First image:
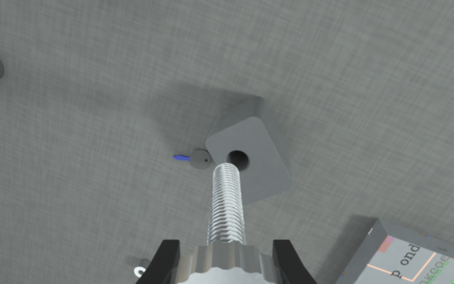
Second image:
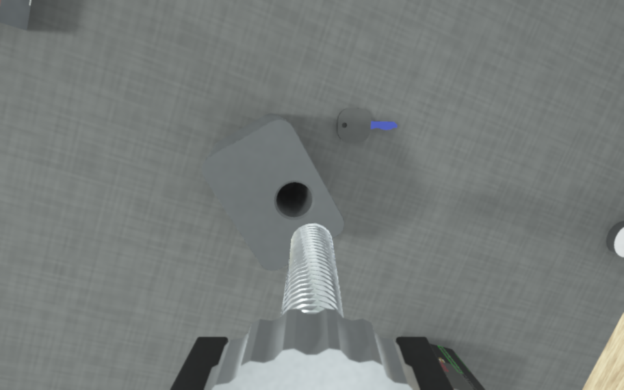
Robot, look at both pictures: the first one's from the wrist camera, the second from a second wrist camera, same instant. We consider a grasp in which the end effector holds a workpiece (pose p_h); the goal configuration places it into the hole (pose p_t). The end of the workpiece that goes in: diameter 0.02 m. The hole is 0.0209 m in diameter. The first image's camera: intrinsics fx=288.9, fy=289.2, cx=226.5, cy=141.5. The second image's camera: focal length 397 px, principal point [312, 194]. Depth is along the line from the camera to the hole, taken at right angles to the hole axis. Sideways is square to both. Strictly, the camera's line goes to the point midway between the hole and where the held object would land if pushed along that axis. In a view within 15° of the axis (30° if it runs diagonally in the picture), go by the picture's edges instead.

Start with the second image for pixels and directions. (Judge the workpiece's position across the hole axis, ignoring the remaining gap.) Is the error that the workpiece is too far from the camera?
Yes
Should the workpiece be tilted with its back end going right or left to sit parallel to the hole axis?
Right
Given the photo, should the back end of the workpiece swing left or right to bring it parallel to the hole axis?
Right
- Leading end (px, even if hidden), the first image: [226, 173]
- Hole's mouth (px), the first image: [237, 161]
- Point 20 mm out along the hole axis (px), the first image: [234, 171]
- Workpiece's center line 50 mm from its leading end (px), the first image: [226, 213]
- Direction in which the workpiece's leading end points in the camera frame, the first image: [0.00, -0.37, 0.93]
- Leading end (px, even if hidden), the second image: [311, 242]
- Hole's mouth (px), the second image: [294, 200]
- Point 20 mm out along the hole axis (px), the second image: [299, 209]
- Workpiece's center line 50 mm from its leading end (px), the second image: [311, 292]
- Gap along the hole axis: 42.7 mm
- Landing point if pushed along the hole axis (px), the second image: [300, 216]
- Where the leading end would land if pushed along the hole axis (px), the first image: [233, 151]
